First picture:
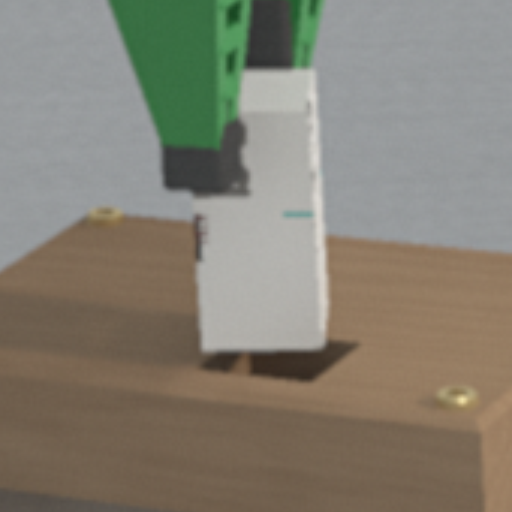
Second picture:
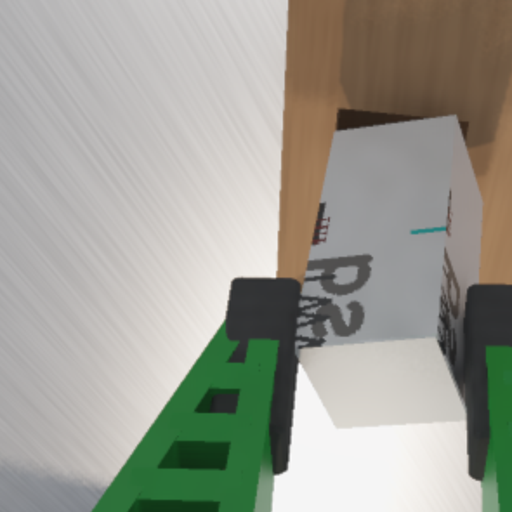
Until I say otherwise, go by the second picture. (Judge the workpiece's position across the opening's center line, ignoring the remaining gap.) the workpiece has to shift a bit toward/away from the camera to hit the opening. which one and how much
away, 2 mm
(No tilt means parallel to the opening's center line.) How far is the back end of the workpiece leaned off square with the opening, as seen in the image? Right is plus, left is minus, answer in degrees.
-3°
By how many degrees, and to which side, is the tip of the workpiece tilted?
3° to the right
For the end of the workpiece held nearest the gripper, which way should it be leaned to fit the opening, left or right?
right
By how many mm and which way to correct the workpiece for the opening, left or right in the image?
2 mm left
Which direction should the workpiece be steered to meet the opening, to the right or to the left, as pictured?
It should be steered to the left.
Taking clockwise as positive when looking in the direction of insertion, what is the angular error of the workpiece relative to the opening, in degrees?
-21°
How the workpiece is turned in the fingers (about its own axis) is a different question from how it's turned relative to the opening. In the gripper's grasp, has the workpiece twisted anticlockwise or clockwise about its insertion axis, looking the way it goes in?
Anticlockwise
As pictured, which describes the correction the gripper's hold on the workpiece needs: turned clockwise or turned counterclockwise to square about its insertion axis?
It needs to be turned clockwise.
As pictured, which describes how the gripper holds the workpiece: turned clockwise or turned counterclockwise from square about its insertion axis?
It's held turned counterclockwise from square.
